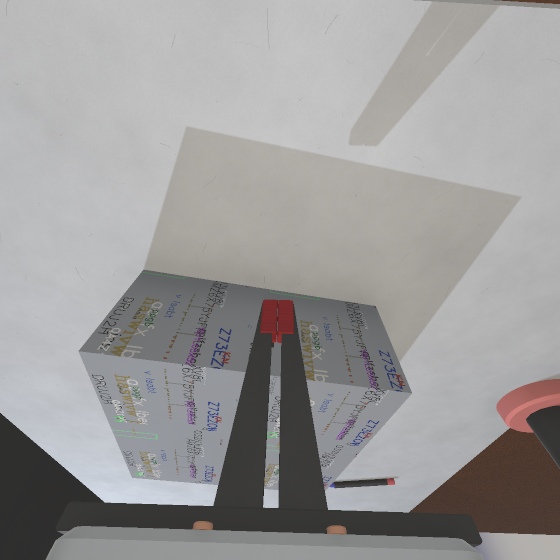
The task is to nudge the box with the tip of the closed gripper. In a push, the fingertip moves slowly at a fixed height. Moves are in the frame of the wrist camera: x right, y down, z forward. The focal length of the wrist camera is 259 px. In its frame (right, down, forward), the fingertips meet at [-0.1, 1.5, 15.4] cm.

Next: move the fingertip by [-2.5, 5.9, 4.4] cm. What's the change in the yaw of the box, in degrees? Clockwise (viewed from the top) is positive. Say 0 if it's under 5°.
0

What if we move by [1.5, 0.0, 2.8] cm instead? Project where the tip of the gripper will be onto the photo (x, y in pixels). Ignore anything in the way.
[299, 300]

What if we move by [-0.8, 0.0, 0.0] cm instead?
[265, 304]

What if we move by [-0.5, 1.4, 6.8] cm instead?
[273, 313]

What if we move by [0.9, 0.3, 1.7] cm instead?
[291, 306]

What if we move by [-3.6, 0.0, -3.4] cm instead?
[200, 311]

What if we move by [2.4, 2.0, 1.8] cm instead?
[314, 332]

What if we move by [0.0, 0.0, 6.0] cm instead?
[278, 297]

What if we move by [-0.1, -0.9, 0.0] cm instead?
[277, 290]
